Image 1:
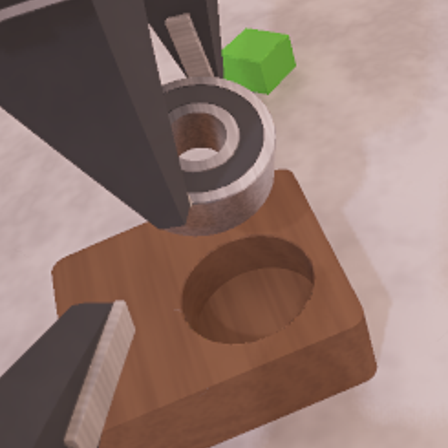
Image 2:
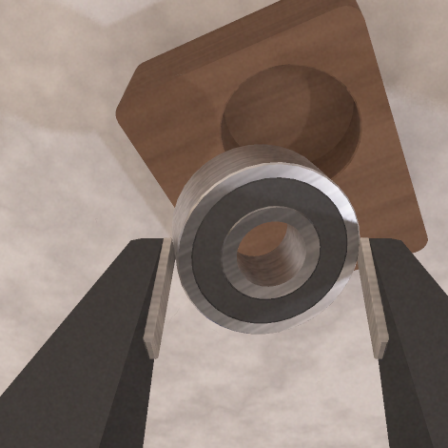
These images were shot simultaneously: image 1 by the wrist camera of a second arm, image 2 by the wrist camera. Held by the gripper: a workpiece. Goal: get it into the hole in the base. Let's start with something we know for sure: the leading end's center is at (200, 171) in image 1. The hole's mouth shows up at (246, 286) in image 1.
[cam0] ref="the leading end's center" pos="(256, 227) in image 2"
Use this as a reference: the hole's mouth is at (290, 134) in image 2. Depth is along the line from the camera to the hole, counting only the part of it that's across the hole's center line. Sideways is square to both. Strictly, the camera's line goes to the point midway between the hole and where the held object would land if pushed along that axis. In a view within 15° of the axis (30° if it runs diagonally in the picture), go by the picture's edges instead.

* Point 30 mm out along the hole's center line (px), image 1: (212, 202)
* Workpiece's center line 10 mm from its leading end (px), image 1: (197, 145)
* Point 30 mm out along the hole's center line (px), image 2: (295, 205)
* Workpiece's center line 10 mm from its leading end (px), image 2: (267, 247)
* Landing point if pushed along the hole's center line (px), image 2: (258, 147)
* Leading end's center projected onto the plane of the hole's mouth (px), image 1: (236, 263)

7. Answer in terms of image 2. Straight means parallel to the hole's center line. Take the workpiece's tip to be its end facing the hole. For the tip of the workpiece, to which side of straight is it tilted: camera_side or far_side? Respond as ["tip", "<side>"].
["tip", "far_side"]

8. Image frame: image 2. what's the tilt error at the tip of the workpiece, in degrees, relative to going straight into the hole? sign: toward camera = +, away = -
-15°

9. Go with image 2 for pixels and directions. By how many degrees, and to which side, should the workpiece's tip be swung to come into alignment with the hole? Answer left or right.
13 degrees, right

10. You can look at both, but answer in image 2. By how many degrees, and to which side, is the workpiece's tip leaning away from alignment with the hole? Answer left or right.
13 degrees, left

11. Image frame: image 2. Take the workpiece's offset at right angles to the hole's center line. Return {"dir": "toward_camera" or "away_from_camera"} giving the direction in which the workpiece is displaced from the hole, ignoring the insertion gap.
{"dir": "away_from_camera"}

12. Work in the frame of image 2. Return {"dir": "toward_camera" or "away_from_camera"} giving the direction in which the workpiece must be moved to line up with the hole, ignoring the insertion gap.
{"dir": "toward_camera"}
